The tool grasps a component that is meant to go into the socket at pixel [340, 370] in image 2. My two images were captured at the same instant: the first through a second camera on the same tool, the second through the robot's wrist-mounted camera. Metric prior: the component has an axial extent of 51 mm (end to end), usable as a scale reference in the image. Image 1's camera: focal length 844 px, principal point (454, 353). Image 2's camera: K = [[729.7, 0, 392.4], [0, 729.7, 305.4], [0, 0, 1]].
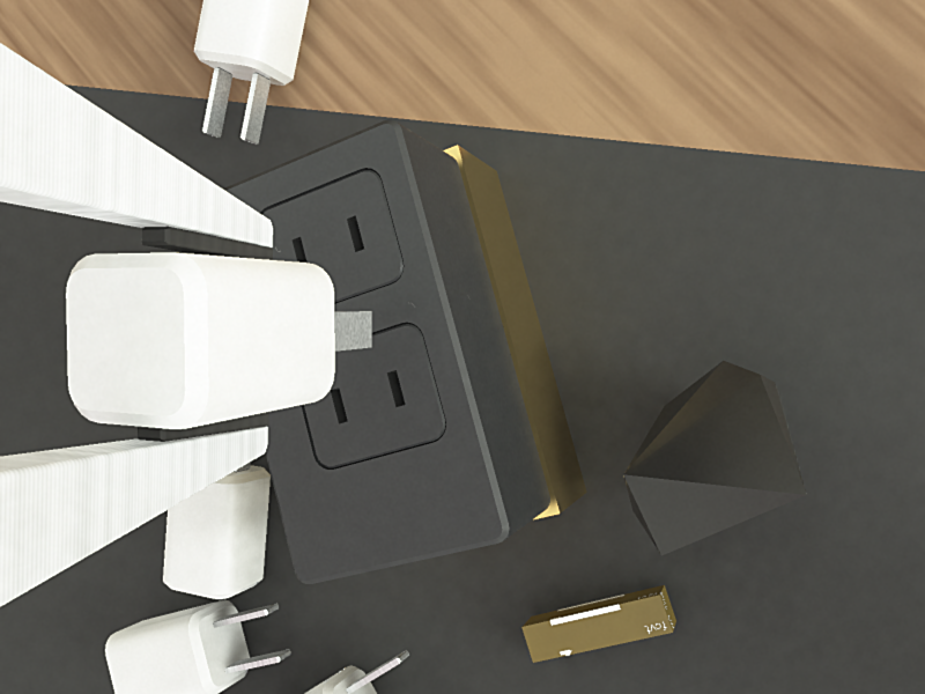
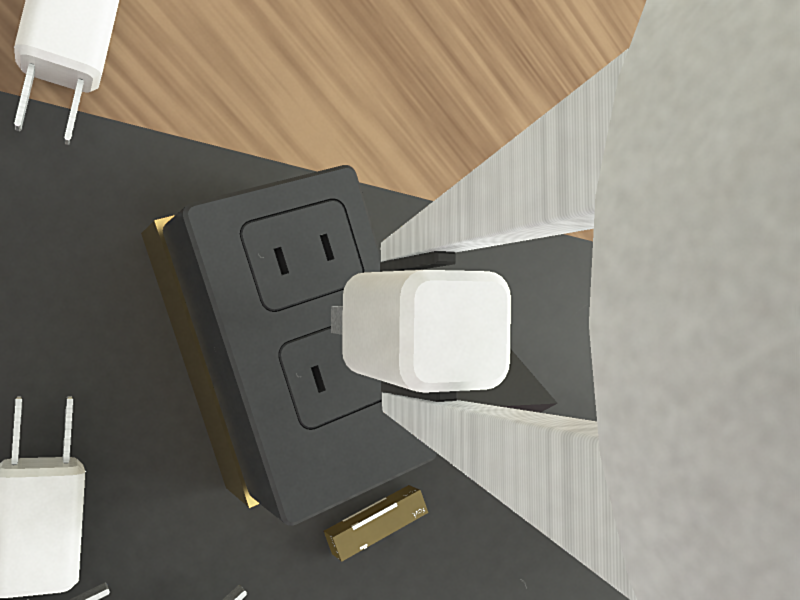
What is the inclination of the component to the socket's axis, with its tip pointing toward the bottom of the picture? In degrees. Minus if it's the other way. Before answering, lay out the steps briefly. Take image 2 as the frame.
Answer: Tip at (358, 319)
50 mm back along its center line: (458, 331)
If it were straight, that would be at (468, 315)
The difference has a component of 16.2 px toward the bottom of the picture
At about 5.59 px/mm, that's 16.2 / 5.59 = 2.9 mm
Its back end leans asin(2.9 / 50) = 3° that way, so its tip points toward the top of the picture
Answer: -3
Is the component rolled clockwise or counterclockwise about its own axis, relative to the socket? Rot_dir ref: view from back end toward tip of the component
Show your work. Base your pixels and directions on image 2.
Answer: Across its tip, its midline runs from (358, 332) to (358, 306)
Matched to the socket, that would run from (362, 331) to (355, 306)
So it's rolled about 18° clockwise
Answer: Clockwise
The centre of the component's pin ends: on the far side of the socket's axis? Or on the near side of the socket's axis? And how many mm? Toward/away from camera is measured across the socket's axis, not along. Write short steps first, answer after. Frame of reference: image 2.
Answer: Image 2: tip at (358, 319), socket at (340, 370)
Image 1: tip at (337, 328), socket at (367, 397)
Let g be the gap along the axis, d the offset away from image 2's camera, and s the offset downward in image 2
s ≈ -12.9 mm
In image 2 it looks 2.6 mm out along the axis: 0.37 g + 0.92 d + 0.09 s = 2.6
In image 1 it looks 3.8 mm out along the axis: 0.44 g - 0.87 d + 0.19 s = 3.8
Solving: g = 12.4 mm, d = -0.9 mm
Answer: Near side, 0.9 mm
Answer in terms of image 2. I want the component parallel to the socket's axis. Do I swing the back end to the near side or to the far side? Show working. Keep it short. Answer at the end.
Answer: Tip at (358, 319)
50 mm back along its center line: (458, 331)
If it were straight, that would be at (468, 315)
The difference has a component of 8.6 px to the near side
At about 4.81 px/mm, that's 8.6 / 4.81 = 1.8 mm
Its back end leans asin(1.8 / 50) = 2° that way, so its tip points to the far side
Answer: Far side
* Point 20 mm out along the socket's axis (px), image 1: (315, 403)
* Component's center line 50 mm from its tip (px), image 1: (131, 340)
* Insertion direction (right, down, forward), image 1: [0.35, 0.00, 0.94]
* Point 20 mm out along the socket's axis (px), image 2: (372, 374)
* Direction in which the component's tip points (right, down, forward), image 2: [-0.40, -0.03, 0.92]
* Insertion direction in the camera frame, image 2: [-0.44, 0.03, 0.90]
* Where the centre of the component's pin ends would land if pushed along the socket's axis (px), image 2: (339, 319)
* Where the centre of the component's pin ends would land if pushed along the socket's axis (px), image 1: (368, 330)
